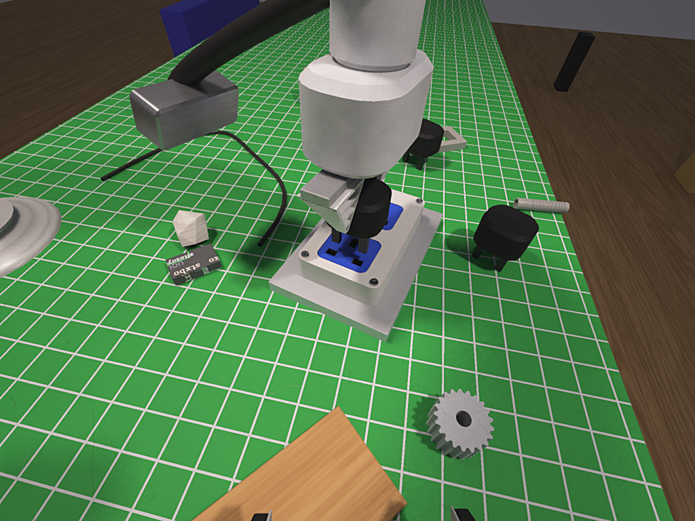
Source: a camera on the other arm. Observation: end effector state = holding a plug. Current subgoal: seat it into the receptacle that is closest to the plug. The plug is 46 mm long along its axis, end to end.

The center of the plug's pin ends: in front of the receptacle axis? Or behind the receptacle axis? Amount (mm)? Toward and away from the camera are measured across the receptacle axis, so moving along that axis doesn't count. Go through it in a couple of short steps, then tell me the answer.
Bottom at (355, 238), receptacle at (349, 249)
Gap along the axis ≈ 9.5 mm
Pushed straight in, it lands at (354, 247)
Its miss has a component of 2.1 px away from the viewer
Scale that way ≈ 0.92 px/mm
Offset = 2.1 / 0.92 = 2.3 mm
Answer: Behind, 2.3 mm
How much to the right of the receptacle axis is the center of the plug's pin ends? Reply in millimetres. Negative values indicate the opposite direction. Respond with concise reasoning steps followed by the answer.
Bottom at (355, 238), receptacle at (349, 249)
Gap along the axis ≈ 9.5 mm
Pushed straight in, it lands at (354, 247)
Its miss has a component of 4.6 px to the right
Scale that way ≈ 1.27 px/mm
Offset = 4.6 / 1.27 = 3.6 mm
Answer: 3.6
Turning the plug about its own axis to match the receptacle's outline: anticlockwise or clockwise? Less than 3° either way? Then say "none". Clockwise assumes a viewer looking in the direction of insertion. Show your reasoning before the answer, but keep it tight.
Across its bottom, its midline runs from (338, 232) to (372, 245)
Matched to the receptacle, that would run from (338, 232) to (372, 244)
So it's rolled about 1° clockwise
Answer: none
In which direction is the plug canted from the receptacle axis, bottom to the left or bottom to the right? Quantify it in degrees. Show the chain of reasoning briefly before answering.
Bottom at (355, 238)
30 mm back along its center line: (357, 207)
If it were straight, that would be at (357, 208)
The difference has a component of 0.1 px to the right
At about 1.44 px/mm, that's 0.1 / 1.44 = 0.1 mm
Its upper end leans asin(0.1 / 30) = 0° that way
Answer: 0°
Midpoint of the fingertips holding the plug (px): (357, 211)
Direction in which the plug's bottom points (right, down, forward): [-0.04, 0.67, 0.74]
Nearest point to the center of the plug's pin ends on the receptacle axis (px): (350, 240)
